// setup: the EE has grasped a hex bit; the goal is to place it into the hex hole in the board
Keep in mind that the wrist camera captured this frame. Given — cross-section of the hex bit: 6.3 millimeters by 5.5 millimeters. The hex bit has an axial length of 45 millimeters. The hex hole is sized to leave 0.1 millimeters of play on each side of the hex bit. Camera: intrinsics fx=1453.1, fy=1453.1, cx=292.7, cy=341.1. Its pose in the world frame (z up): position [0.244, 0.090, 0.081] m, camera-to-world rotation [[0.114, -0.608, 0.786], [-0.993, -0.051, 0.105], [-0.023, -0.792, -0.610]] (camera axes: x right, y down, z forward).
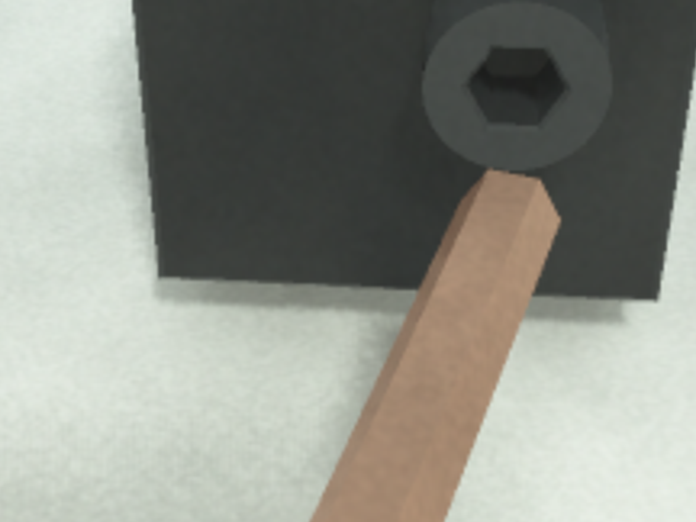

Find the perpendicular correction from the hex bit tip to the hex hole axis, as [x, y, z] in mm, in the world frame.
[0.0, -0.1, 2.6]
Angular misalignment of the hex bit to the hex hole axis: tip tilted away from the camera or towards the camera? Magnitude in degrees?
4° towards
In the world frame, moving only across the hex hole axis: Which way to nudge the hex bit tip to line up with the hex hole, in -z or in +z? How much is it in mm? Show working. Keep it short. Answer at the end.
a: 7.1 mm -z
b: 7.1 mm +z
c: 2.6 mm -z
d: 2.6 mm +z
Move right ≈ 0.4 mm, along [0.00, -1.00, 0.08]
Move away from the camera ≈ -2.6 mm, along [0.00, -0.08, -1.00]
z: 0.4 × 0.08 + -2.6 × -1.0 = 2.6 mm
Final answer: d
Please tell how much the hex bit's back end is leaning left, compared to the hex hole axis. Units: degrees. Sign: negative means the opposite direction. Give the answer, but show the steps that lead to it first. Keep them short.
Tip at (512, 206)
20 mm back along its center line: (418, 425)
If it were straight, that would be at (513, 413)
The difference has a component of 96.5 px left
At about 19.26 px/mm, that's 96.5 / 19.26 = 5.0 mm
Its back end leans asin(5.0 / 20) = 14° that way, so its tip points right
Final answer: 14
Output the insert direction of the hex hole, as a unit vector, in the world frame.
[1.00, 0.00, 0.00]
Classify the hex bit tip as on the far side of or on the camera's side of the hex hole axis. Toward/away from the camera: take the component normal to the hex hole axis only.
Far side
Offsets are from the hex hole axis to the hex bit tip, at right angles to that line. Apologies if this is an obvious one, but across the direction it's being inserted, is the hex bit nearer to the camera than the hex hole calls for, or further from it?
further
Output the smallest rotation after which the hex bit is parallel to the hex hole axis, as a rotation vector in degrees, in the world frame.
[0, 5, 14]
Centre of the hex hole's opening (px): (516, 89)
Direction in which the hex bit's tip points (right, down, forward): [0.35, -0.64, 0.68]
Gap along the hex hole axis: 10.5 mm
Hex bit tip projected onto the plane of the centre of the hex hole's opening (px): (511, 123)
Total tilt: 15°
